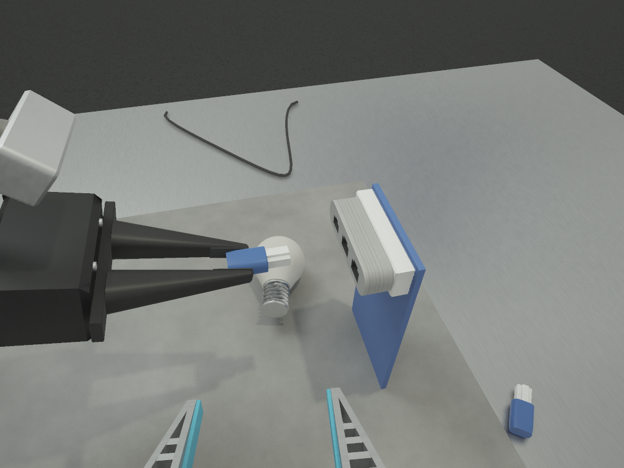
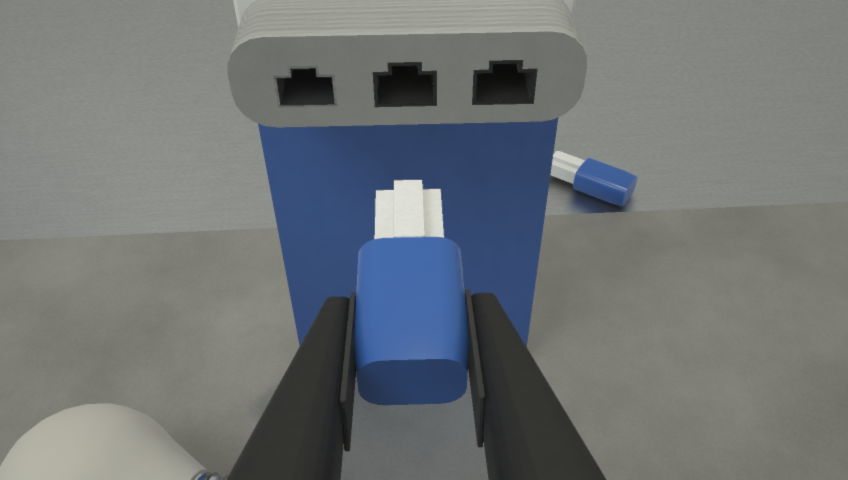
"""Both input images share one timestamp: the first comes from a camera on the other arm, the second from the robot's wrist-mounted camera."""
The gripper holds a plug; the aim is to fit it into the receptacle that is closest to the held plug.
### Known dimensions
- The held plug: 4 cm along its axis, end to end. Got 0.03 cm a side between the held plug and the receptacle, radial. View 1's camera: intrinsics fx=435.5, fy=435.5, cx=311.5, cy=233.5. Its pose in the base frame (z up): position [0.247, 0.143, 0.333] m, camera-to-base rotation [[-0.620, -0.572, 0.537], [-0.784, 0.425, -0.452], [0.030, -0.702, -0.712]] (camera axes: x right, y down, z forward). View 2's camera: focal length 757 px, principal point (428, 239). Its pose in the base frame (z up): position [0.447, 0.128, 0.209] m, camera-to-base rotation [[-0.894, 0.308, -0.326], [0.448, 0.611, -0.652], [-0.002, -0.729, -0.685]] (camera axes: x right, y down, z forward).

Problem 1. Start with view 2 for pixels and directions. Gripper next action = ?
It's lined up and straight, so push it straight in.
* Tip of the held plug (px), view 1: (288, 255)
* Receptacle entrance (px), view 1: (345, 246)
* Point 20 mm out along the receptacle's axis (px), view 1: (316, 250)
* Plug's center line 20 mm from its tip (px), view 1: (258, 260)
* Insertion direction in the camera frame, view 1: [0.97, -0.15, 0.19]
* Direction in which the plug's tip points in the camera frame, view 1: [0.97, -0.15, 0.19]
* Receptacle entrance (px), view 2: (405, 89)
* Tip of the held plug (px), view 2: (408, 202)
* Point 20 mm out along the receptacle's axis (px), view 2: (406, 142)
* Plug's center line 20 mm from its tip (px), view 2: (410, 281)
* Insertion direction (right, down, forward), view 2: [-0.04, -0.68, 0.73]
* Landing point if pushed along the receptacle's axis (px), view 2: (405, 89)
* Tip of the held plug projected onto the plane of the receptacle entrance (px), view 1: (345, 246)
